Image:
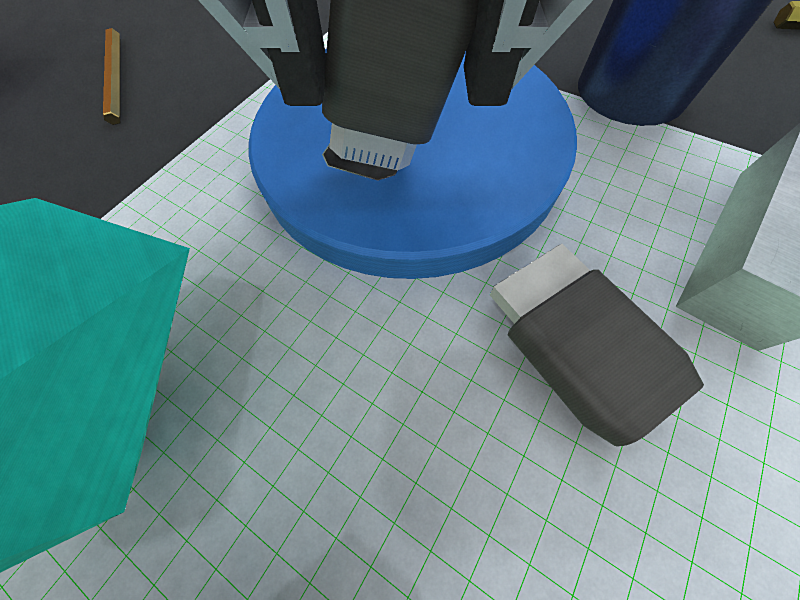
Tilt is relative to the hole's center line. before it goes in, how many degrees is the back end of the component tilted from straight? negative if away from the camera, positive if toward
-1.8°

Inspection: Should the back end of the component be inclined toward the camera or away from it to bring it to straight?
The back end should be inclined 1.8° toward the camera.

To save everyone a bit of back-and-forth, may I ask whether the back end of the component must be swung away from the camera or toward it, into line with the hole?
Toward

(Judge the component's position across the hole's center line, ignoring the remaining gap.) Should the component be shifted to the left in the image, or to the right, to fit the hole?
It should be shifted to the left.

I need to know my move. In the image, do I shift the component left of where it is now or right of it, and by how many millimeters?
Left of it, 3.2 mm

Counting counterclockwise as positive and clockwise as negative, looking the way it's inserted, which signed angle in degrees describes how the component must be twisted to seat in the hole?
-22.6°

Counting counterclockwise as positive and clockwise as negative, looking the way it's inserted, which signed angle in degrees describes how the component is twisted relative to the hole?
22.6°

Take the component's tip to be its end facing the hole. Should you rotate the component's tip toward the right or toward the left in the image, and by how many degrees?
Toward the right, 17.7°

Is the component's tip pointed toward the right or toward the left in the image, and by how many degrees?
Toward the left, 17.7°

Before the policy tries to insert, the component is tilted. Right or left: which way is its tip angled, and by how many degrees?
Left, 17.7 degrees

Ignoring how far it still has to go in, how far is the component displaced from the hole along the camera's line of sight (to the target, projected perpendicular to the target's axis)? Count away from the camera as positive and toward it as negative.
-3.8 mm

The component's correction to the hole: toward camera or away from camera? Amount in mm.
Away from camera, 3.8 mm.
